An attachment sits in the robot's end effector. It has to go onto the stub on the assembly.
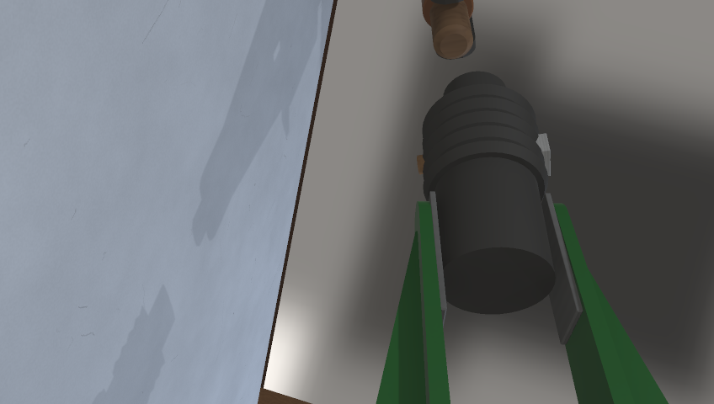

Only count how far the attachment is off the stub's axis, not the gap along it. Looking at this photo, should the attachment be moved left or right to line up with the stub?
It should be moved left.

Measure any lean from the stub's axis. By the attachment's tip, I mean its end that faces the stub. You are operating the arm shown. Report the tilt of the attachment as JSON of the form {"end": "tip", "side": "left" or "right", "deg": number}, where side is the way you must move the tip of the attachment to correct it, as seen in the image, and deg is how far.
{"end": "tip", "side": "left", "deg": 2}

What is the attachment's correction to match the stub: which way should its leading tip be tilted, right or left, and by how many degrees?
Left, 2 degrees
